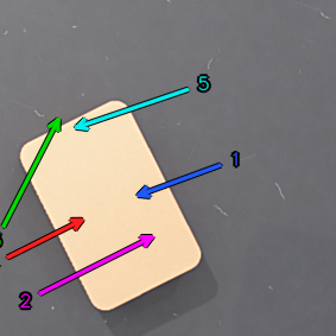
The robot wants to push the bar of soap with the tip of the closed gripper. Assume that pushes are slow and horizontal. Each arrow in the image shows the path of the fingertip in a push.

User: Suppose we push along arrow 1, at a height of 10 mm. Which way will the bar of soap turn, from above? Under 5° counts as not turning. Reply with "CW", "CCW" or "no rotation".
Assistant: no rotation
